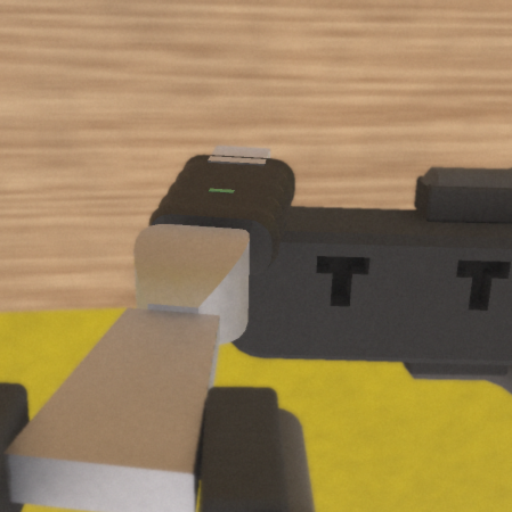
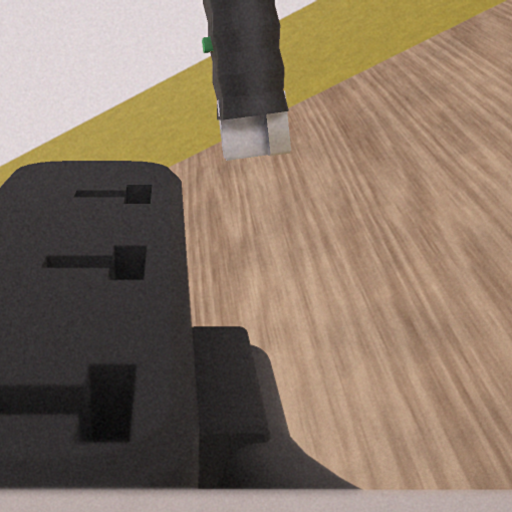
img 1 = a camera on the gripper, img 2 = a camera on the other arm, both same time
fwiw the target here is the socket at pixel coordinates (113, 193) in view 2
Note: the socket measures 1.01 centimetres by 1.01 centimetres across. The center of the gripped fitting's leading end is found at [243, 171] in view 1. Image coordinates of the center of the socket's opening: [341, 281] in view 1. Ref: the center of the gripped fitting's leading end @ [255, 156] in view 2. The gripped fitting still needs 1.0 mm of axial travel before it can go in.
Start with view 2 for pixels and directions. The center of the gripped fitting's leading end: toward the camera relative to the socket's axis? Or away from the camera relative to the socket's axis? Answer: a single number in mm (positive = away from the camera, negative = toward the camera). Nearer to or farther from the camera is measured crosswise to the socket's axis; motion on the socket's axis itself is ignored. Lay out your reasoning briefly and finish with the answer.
View 2: leading end at [255, 156], socket at [113, 193]
View 1: leading end at [243, 171], socket at [341, 281]
Let g be the gap along the axis, d the offset away from view 2's camera, and s the offset to the right in view 2
s ≈ 20.4 mm
In view 2 it looks 5.5 mm out along the axis: 0.97 g + 0.25 d - 0.03 s = 5.5
In view 1 it looks -10.0 mm across the axis (right is positive): -0.91 d + 0.41 s = -10.0
Solving: g = 1.1 mm, d = 20.2 mm
So: 20.2
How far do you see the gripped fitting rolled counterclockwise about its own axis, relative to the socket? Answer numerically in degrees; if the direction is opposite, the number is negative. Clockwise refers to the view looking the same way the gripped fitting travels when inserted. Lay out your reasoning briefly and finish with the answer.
Across its leading end, its midline runs from [226, 160] to [284, 152]
Matched to the socket, that would run from [226, 160] to [285, 152]
So it's rolled about 1° counterclockwise
So: 1
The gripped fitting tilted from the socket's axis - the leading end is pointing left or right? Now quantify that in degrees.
8 degrees right
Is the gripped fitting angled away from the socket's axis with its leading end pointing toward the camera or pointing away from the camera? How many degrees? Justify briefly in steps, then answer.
If it were straight, the gripped fitting would be seen about 78° from end-on
It's seen about 86° from end-on
Its rear end leans 86 - 78 = 8° away from the camera, so its leading end points toward the camera
So: 8 degrees toward
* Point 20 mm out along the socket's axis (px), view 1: [355, 319]
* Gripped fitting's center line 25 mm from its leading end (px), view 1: [219, 223]
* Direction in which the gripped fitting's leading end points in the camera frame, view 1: [0.15, -0.46, 0.88]
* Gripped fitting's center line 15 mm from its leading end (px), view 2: [244, 58]
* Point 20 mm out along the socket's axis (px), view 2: [109, 36]
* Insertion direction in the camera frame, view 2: [0.00, 0.94, 0.34]
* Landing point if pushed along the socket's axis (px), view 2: [255, 162]
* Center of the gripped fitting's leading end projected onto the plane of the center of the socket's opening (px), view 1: [243, 170]
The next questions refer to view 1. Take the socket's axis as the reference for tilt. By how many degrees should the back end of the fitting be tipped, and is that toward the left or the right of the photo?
11°, toward the right.
